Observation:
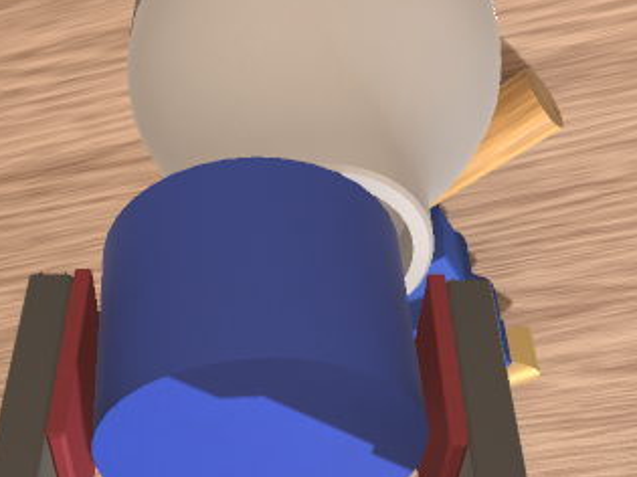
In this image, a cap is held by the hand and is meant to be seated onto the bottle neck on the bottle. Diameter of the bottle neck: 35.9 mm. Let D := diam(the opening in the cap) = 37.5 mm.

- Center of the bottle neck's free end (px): [318, 256]
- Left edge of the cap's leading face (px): [104, 271]
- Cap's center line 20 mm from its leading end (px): [257, 380]
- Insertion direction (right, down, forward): [0.02, -0.77, 0.64]
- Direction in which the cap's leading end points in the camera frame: [-0.03, -0.82, 0.57]
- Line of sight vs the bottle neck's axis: 44°
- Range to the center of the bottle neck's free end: 16.0 cm
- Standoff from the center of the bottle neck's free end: 12 mm
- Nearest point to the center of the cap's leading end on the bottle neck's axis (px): [320, 311]
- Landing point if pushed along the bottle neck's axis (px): [252, 208]
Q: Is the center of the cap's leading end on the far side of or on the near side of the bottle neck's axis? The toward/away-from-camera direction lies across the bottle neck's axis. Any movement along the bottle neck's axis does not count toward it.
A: Near side
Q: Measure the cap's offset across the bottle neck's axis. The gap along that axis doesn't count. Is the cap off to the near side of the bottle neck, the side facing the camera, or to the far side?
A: near
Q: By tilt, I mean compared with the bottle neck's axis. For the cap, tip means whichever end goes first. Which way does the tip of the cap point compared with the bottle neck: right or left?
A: Left
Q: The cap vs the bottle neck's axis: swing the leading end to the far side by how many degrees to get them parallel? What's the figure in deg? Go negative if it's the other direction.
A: 5
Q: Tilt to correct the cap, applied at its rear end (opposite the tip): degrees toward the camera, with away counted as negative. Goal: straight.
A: 5°
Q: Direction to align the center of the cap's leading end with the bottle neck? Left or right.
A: Right
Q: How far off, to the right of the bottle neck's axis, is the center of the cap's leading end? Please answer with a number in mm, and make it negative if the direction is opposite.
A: -10
